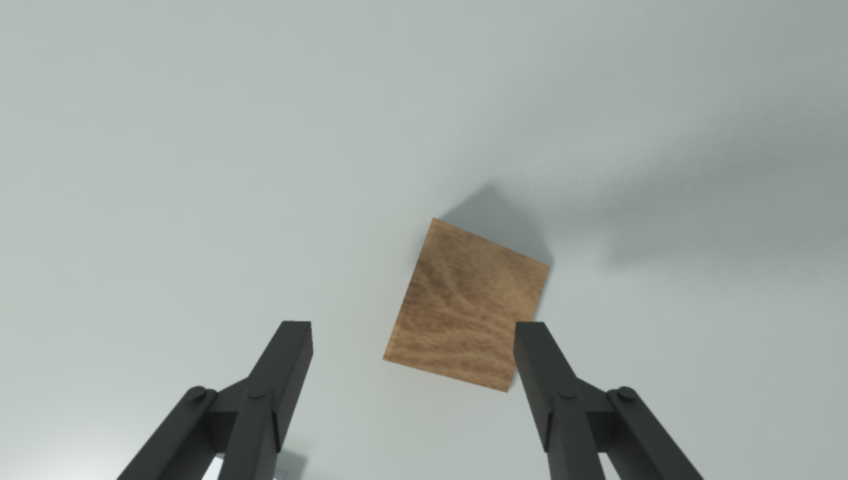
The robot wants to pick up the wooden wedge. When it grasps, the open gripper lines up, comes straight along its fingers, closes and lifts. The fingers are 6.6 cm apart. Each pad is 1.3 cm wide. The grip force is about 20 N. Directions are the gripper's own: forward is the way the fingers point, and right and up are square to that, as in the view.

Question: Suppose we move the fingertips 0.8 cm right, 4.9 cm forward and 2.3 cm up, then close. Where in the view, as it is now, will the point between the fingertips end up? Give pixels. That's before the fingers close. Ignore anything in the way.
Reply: [435, 223]

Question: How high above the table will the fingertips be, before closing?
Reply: 1.3 cm

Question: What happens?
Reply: It slips out as the fingers close.

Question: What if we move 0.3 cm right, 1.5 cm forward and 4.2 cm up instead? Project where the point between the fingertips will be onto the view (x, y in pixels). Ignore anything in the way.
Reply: [423, 203]

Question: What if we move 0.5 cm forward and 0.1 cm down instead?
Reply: [413, 332]

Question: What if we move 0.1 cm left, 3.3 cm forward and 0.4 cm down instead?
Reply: [410, 301]

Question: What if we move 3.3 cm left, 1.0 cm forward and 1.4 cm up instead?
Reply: [315, 287]
